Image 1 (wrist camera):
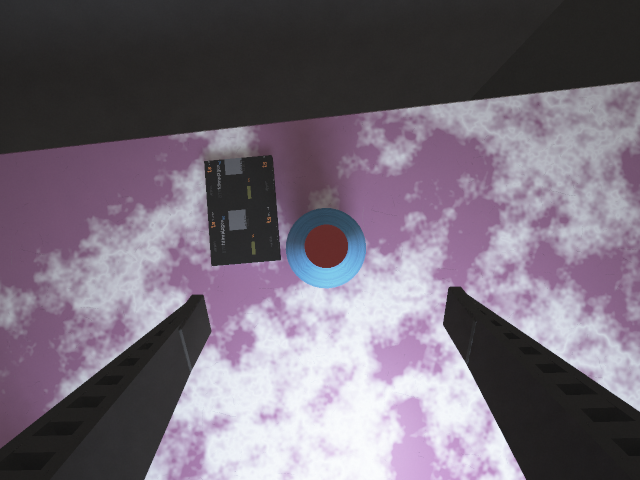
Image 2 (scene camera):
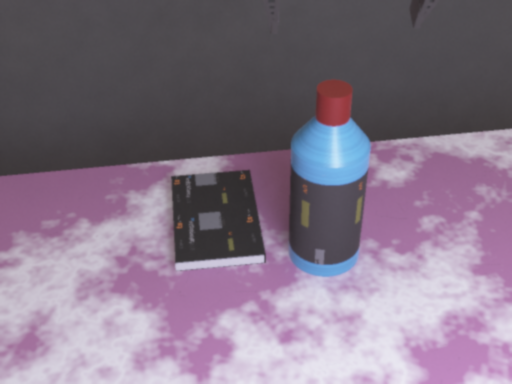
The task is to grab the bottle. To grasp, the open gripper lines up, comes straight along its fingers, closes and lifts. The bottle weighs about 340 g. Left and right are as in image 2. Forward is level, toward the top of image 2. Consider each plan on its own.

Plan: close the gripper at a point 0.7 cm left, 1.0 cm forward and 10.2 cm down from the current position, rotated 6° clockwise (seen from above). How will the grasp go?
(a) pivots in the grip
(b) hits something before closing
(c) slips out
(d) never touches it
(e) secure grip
c

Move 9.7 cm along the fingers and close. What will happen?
It's held firmly, and lifts cleanly.

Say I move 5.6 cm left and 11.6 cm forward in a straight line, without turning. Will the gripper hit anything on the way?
No

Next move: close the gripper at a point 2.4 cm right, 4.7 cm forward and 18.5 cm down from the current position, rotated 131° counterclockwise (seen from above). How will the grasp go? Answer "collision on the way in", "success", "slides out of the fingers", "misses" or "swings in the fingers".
slides out of the fingers

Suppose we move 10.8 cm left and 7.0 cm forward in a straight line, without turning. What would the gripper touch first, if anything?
Nothing

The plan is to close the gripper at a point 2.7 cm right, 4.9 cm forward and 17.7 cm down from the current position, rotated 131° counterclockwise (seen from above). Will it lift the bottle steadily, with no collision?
No
